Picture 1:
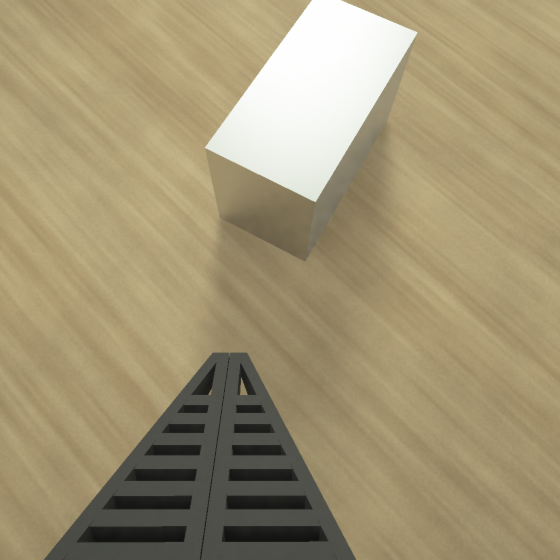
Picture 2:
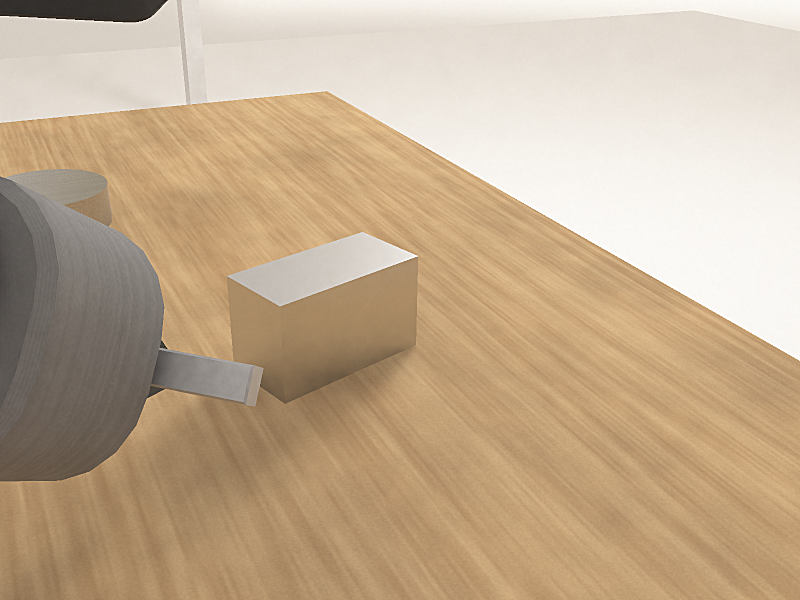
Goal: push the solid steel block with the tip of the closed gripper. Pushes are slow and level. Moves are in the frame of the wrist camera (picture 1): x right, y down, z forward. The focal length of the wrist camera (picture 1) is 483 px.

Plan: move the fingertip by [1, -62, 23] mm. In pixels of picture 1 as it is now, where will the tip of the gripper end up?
[242, 130]

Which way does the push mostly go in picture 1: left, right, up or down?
up

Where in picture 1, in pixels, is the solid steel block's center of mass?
[311, 131]

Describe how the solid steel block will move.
It slides, and turns clockwise by about 15° (seen from above).
